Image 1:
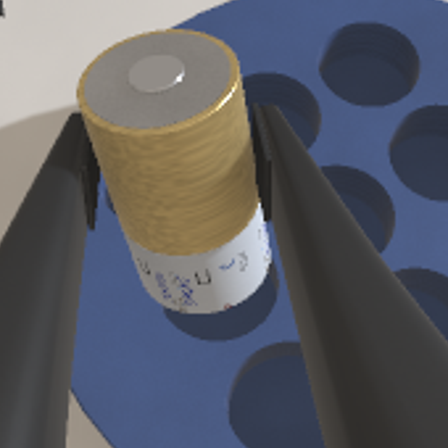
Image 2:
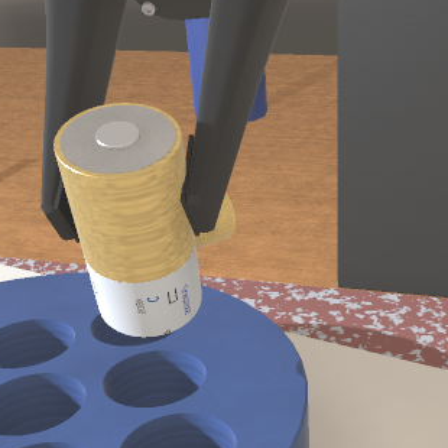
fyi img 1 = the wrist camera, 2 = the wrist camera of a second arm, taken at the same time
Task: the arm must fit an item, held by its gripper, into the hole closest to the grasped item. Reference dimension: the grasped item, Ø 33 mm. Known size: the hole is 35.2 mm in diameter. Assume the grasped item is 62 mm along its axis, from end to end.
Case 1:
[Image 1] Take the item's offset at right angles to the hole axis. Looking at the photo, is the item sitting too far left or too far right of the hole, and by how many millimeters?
Too far left, 2.2 mm

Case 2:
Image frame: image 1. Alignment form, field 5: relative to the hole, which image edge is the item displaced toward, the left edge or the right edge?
Left edge

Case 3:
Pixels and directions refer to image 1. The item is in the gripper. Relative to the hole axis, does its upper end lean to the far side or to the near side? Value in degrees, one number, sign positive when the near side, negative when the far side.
-18

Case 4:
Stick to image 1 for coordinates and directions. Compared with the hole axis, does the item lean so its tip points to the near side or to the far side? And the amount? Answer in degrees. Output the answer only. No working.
near side, 18°

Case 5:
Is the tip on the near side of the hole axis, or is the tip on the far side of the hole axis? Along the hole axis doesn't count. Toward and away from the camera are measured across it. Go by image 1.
near side

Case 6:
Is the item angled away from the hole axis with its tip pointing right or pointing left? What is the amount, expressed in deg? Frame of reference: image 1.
right, 2°

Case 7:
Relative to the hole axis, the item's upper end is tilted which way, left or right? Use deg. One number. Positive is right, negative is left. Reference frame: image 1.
-2
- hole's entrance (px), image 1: (217, 283)
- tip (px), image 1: (204, 260)
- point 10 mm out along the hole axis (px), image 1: (215, 272)
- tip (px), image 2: (150, 299)
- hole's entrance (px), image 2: (154, 377)
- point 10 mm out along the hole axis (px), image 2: (150, 352)
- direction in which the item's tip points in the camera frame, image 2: [-0.02, 0.62, 0.78]
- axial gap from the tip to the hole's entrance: 28.7 mm
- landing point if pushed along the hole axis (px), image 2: (162, 373)
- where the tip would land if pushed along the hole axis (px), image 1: (210, 292)

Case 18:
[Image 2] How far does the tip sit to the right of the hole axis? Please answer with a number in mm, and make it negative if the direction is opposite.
+2.7

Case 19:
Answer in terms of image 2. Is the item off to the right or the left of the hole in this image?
The right
